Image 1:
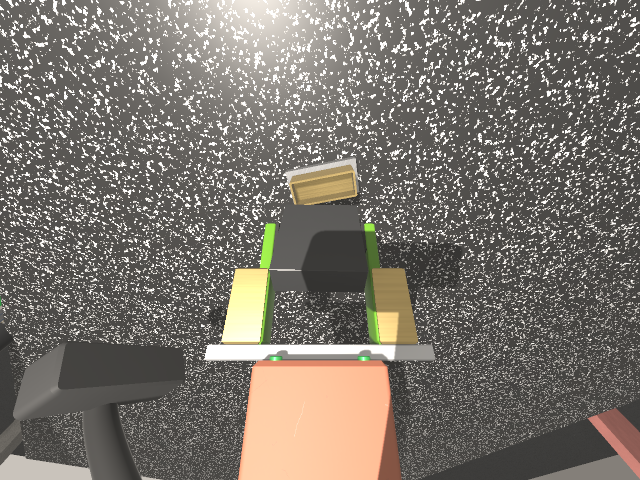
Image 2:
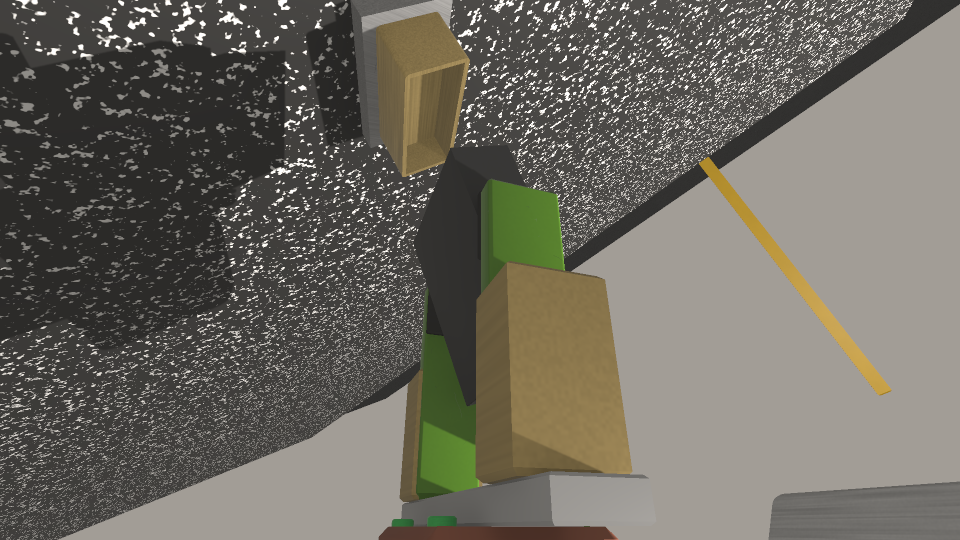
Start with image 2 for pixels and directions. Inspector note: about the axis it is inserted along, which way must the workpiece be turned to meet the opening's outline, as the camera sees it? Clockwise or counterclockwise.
counterclockwise
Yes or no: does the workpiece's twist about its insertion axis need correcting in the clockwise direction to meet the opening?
No
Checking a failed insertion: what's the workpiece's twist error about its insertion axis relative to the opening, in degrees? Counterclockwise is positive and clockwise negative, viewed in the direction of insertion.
-11.1°
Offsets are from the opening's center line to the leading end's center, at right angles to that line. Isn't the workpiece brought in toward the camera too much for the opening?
Yes
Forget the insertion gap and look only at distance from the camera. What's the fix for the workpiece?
Move it away from the camera.
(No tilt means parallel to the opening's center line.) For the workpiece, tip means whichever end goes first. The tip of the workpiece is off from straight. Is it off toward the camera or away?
away
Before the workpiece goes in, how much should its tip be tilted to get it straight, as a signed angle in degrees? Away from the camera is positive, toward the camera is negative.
-7.2°
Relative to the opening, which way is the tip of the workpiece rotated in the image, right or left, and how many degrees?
Right, 8.1 degrees
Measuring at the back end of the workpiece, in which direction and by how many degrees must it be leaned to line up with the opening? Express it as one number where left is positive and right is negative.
-8.1°
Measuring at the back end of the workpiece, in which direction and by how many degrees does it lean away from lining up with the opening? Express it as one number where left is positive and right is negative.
+8.1°
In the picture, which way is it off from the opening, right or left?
left
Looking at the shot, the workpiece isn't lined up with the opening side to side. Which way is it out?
Left
